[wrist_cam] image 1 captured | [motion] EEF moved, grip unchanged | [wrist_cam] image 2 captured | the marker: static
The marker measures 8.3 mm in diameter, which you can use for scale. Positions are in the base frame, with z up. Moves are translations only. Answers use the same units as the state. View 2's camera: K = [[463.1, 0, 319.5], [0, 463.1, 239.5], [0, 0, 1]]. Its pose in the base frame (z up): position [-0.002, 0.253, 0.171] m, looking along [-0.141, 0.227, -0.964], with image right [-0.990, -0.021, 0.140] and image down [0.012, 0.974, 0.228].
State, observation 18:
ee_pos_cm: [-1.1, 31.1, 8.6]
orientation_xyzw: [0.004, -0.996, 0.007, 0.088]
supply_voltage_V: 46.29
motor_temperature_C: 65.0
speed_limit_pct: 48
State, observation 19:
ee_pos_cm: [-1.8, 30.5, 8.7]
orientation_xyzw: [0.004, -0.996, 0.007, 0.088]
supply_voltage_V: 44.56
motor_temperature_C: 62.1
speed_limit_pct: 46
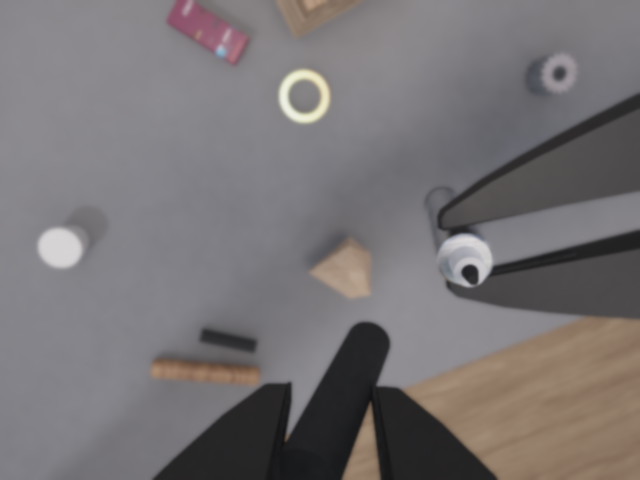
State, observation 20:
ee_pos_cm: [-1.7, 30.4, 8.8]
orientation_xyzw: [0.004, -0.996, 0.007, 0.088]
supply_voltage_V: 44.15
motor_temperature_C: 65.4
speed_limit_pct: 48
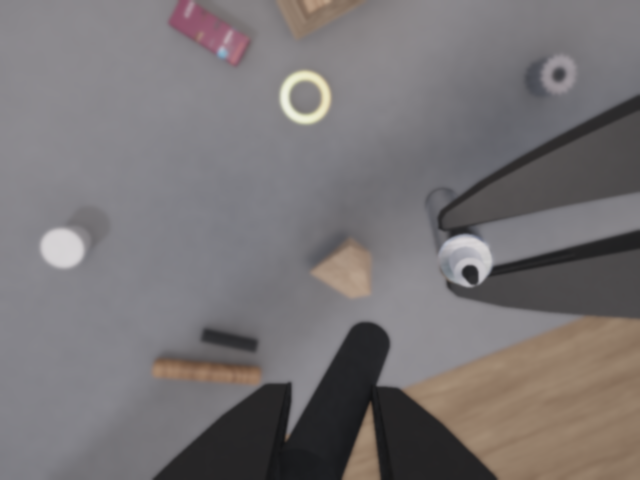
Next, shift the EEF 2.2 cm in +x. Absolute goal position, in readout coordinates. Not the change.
[0.5, 30.4, 8.8]
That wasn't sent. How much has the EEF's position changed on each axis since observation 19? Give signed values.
[0.1, -0.1, 0.1]
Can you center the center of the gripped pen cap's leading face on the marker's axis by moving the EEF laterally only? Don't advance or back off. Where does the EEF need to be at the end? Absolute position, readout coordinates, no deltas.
[-3.9, 28.7, 9.6]
